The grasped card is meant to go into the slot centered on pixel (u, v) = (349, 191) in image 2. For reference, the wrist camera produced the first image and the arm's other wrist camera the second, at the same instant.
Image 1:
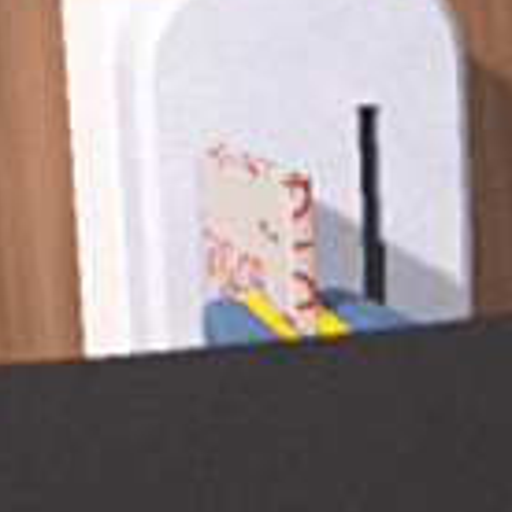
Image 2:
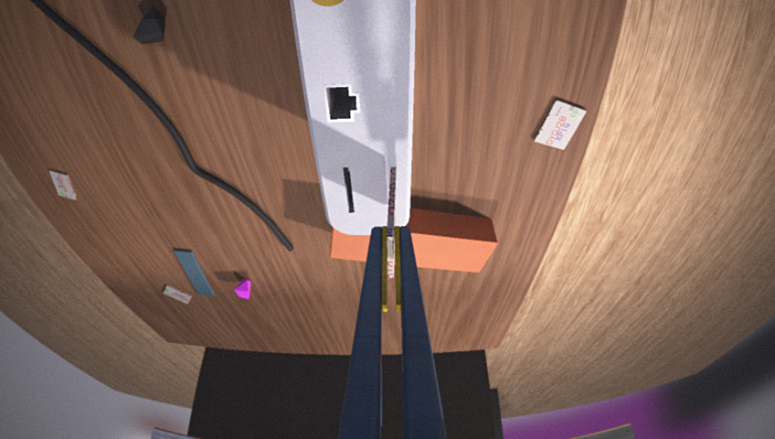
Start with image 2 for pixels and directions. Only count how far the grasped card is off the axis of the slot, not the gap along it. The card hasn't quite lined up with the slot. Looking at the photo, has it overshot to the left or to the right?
It has overshot to the right.
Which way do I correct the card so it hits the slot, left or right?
left
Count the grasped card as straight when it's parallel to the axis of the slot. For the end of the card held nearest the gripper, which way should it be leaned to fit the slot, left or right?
right
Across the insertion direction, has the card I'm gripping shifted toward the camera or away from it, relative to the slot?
It has shifted toward the camera.
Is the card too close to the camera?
Yes.
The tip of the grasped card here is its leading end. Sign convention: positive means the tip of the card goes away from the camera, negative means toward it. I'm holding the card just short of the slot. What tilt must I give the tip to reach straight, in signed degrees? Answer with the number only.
2
